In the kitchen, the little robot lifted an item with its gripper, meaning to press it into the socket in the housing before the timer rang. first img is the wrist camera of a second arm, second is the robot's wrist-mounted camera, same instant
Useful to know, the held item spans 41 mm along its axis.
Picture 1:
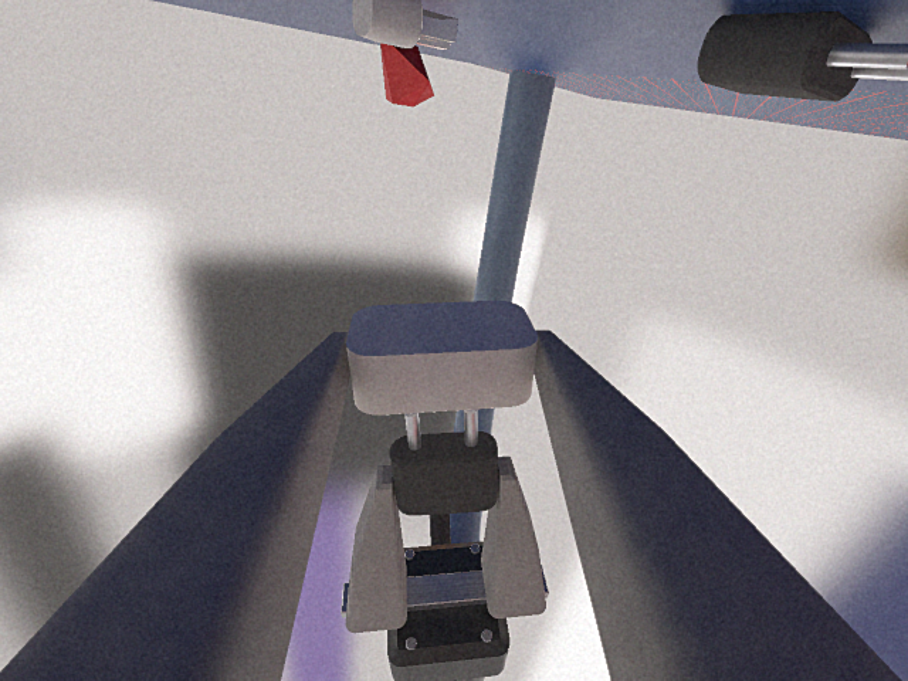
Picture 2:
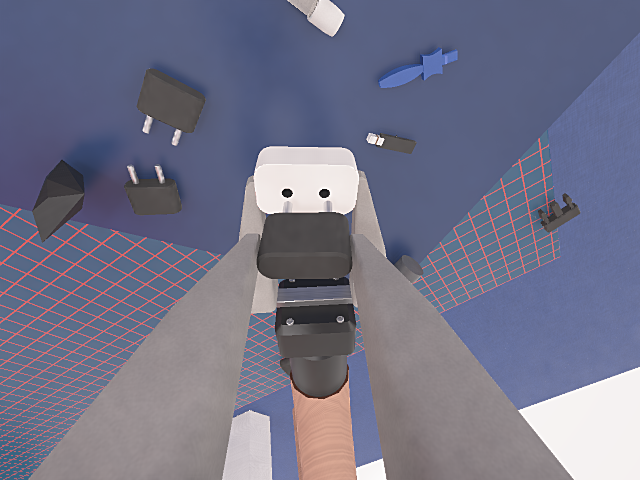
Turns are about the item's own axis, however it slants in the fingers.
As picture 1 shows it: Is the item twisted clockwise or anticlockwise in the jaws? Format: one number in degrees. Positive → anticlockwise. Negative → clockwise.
-3.1
